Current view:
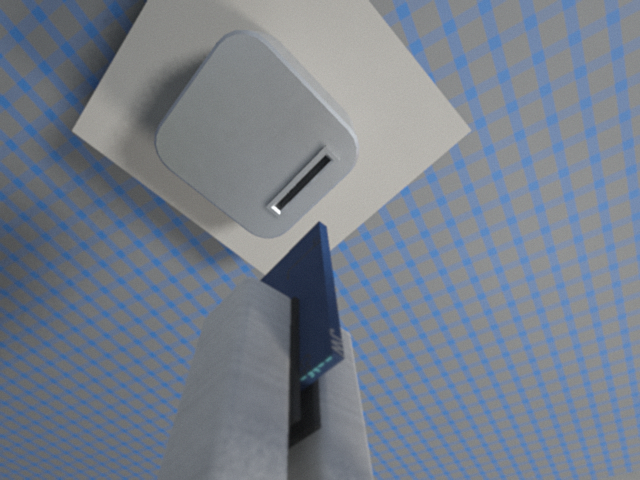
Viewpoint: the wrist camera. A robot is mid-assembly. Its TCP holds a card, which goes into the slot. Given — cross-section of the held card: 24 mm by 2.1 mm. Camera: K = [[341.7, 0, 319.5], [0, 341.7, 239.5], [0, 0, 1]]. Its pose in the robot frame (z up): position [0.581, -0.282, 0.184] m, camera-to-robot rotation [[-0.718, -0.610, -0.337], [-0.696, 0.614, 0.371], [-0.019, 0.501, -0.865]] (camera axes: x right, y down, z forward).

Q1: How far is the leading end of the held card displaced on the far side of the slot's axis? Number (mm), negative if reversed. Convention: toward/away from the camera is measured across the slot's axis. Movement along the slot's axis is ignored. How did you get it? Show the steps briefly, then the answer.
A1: Leading end at (286, 259), slot at (301, 184)
Gap along the axis ≈ 42.5 mm
Pushed straight in, it lands at (299, 187)
Its miss has a component of 2.6 px further from the camera
Scale that way ≈ 2.92 px/mm
Offset = 2.6 / 2.92 = 0.9 mm
=> 0.9

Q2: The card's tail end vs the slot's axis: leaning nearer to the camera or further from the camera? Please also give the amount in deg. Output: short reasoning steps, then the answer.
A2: If it were straight, the card would be seen about 34° from end-on
It's seen about 37° from end-on
Its tail end leans 37 - 34 = 3° further from the camera, so its leading end points nearer to the camera
=> 3 degrees further

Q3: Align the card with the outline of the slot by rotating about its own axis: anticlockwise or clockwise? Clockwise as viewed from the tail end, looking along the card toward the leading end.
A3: Clockwise

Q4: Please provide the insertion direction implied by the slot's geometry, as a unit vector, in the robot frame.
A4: [0.00, 0.00, -1.00]

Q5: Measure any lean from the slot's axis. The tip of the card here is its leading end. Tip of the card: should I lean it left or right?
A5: Right.

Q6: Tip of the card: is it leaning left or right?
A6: Left.

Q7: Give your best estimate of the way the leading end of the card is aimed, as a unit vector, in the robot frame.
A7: [0.10, 0.00, -0.99]

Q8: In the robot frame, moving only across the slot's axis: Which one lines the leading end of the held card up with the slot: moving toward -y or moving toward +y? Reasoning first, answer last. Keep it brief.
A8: Move to the right ≈ 0.4 mm, along [-0.84, -0.54, 0.00]
Move further from the camera ≈ -0.9 mm, along [-0.54, 0.84, 0.00]
y: 0.4 × -0.54 + -0.9 × 0.84 = -1.0 mm
=> -y

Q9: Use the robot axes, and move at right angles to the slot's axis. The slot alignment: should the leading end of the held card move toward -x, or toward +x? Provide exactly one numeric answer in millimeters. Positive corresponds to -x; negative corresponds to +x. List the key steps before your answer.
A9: Move to the right ≈ 0.4 mm, along [-0.84, -0.54, 0.00]
Move further from the camera ≈ -0.9 mm, along [-0.54, 0.84, 0.00]
x: 0.4 × -0.84 + -0.9 × -0.54 = 0.2 mm
=> -0.2

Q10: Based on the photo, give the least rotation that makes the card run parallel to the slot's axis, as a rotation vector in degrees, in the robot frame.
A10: [0, 6, 0]
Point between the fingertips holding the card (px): (279, 323)
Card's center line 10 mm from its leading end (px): (284, 291)
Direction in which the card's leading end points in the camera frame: [-0.05, -0.56, 0.83]
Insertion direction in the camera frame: [0.02, -0.50, 0.87]
